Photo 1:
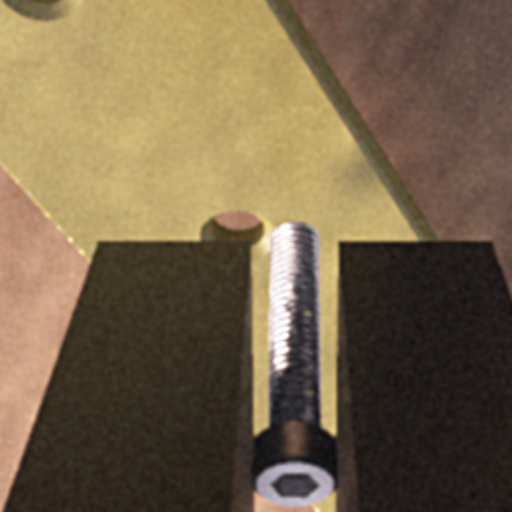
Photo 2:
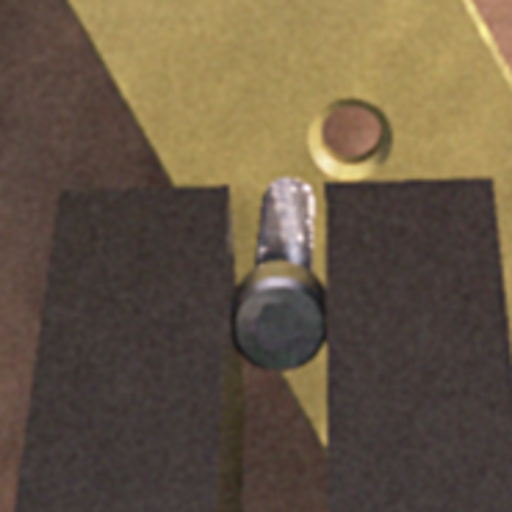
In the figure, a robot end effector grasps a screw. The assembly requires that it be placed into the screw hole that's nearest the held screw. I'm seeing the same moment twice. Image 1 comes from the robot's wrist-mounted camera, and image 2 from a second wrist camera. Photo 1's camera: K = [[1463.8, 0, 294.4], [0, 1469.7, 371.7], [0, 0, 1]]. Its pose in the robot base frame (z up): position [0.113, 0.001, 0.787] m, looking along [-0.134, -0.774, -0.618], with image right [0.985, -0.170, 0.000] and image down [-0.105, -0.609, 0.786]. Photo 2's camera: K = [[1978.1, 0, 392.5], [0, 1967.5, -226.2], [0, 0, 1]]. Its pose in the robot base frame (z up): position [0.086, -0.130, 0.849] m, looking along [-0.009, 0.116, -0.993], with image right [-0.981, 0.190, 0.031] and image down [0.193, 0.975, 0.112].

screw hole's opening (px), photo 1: (237, 237)
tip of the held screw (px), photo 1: (294, 236)
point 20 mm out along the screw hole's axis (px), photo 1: (230, 431)
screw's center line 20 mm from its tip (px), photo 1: (294, 440)
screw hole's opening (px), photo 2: (350, 138)
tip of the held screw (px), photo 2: (287, 202)
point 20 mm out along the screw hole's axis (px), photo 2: (353, 228)
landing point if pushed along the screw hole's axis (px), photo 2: (288, 187)
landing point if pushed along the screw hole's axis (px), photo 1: (294, 205)

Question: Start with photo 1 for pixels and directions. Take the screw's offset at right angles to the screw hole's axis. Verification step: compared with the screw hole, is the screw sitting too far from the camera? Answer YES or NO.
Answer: NO

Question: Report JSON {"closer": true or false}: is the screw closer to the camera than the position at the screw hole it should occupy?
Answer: {"closer": true}
